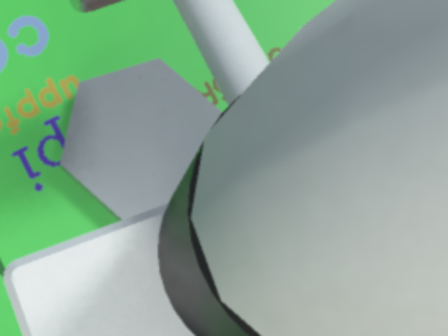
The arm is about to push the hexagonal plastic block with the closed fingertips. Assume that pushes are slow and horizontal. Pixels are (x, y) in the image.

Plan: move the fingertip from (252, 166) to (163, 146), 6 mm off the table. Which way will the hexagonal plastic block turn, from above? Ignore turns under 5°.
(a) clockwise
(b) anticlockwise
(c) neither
c

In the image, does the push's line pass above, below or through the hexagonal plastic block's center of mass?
Through it

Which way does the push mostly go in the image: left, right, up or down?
left
